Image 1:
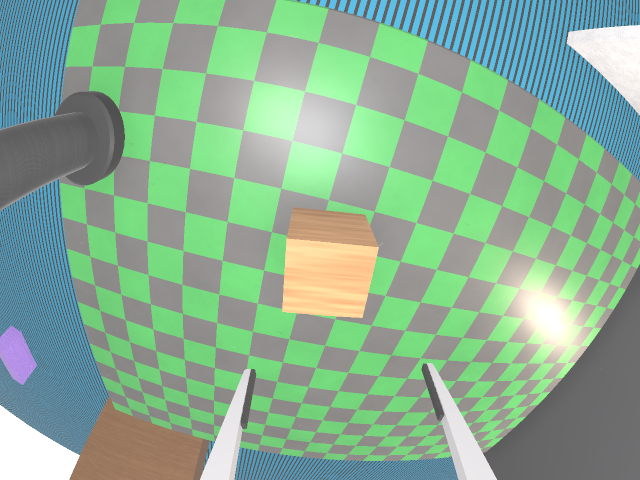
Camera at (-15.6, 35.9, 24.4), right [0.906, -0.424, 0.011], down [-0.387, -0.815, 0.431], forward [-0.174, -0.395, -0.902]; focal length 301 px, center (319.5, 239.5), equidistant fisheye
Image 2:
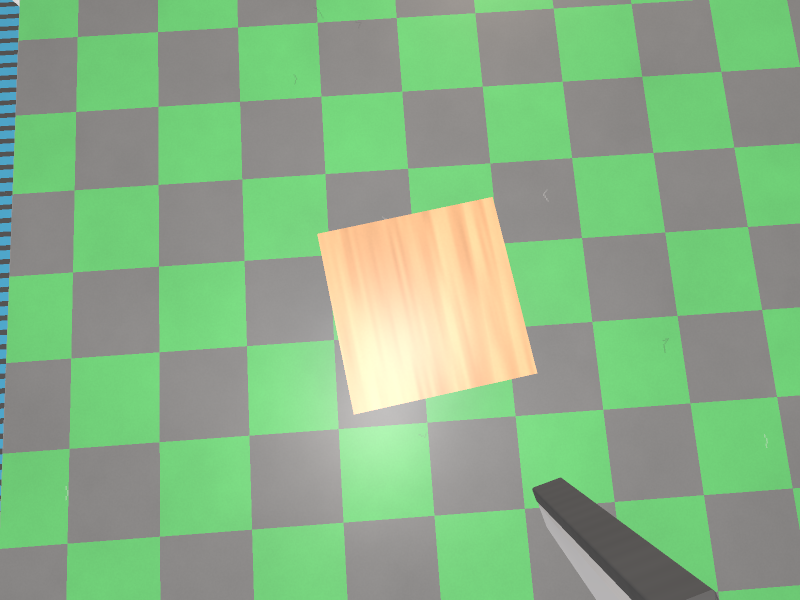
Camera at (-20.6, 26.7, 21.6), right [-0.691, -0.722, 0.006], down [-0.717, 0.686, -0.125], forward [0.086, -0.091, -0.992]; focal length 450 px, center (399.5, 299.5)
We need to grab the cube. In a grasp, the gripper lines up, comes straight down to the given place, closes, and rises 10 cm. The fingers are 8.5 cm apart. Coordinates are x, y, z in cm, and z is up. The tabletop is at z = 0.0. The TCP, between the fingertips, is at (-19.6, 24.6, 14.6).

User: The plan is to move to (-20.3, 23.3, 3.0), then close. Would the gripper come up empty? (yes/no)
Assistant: no

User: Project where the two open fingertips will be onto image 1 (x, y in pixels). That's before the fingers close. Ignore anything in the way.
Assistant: (279, 275) and (380, 273)

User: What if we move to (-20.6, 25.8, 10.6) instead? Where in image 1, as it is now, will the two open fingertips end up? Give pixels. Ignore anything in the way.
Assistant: (241, 312) and (383, 310)

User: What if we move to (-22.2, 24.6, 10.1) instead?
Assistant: (233, 327) and (364, 327)
